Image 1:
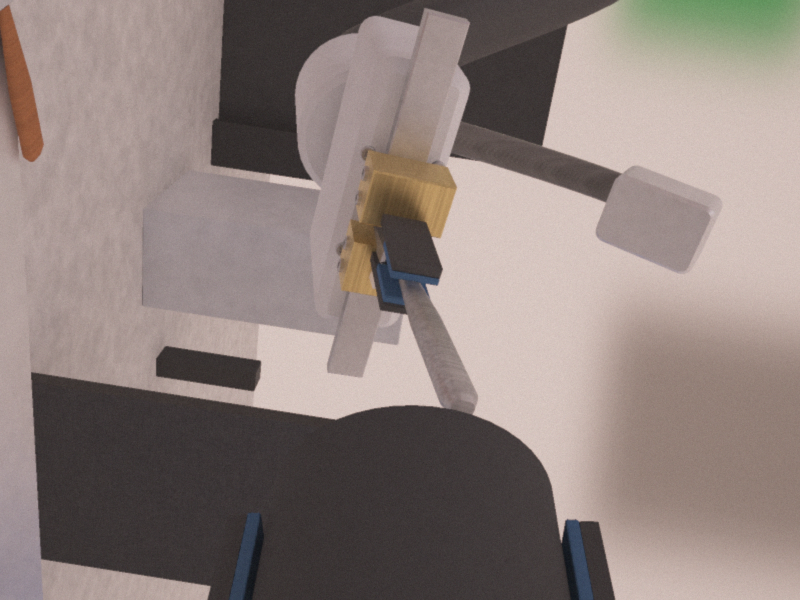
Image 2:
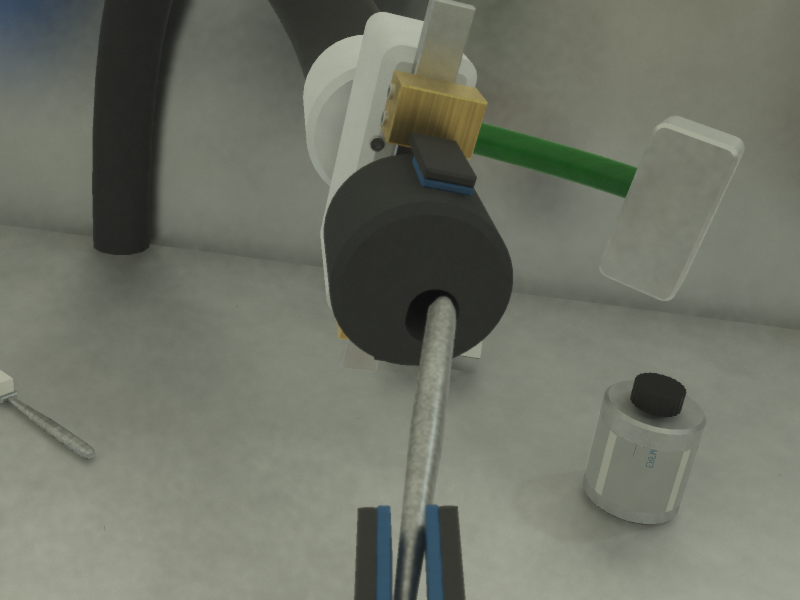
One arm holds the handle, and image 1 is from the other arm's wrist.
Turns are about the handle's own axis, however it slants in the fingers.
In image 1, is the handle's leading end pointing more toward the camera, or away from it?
Toward
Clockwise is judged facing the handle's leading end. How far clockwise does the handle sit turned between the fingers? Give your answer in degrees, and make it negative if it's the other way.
5
